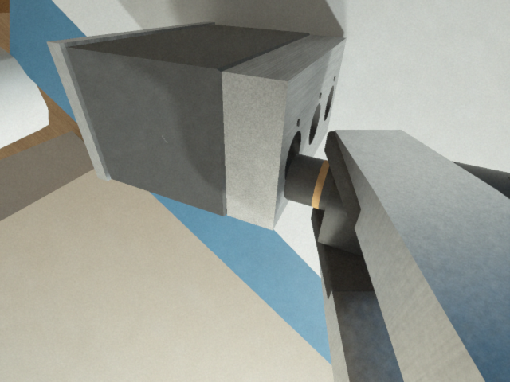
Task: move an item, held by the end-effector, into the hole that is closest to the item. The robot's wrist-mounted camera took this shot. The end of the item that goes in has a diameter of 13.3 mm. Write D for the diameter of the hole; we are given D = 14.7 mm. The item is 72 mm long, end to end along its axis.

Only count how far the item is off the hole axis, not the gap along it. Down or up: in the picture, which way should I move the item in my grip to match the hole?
up

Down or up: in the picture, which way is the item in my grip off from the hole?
down

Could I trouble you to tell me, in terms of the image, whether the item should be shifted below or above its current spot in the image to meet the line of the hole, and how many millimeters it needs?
Above, 5.7 mm
